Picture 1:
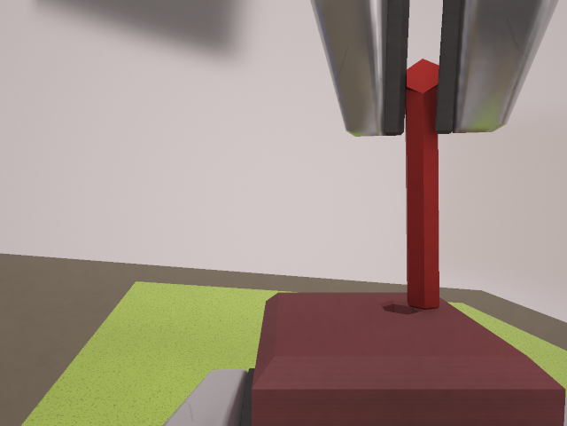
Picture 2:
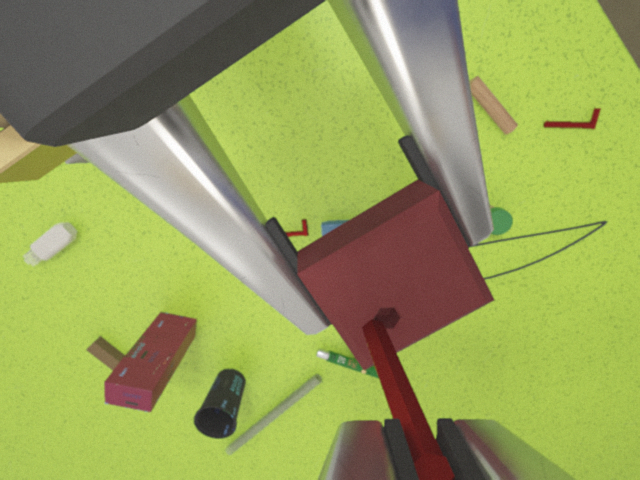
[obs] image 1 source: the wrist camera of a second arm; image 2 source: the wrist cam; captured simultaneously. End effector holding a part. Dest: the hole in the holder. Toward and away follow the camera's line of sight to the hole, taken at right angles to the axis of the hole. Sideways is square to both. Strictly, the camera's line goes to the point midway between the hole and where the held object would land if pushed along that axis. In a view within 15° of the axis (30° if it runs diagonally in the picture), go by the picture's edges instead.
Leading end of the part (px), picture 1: (422, 305)
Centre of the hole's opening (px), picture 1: (400, 307)
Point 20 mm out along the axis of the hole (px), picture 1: (403, 171)
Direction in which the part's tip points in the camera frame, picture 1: [0.02, 1.00, 0.02]
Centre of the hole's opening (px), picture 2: (387, 319)
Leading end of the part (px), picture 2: (373, 328)
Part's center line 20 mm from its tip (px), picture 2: (402, 403)
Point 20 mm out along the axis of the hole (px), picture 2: (417, 388)
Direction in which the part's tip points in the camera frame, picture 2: [-0.08, -0.33, 0.94]
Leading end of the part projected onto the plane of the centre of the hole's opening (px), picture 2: (373, 327)
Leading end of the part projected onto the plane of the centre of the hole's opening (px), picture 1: (422, 306)

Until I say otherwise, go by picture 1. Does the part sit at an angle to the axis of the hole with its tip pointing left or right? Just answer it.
Right

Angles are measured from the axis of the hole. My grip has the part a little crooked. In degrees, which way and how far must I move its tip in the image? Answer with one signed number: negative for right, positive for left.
1.8°

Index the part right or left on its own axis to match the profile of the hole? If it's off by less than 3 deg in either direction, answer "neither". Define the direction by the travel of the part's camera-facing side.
Right

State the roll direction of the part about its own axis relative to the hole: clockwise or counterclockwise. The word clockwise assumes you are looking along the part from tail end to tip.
Clockwise

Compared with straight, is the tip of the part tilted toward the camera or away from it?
The tip is tilted 1.7° toward the camera.

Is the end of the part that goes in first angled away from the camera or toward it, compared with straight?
toward

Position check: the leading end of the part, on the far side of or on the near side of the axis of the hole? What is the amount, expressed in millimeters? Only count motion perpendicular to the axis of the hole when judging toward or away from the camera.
1.3 mm to the far side
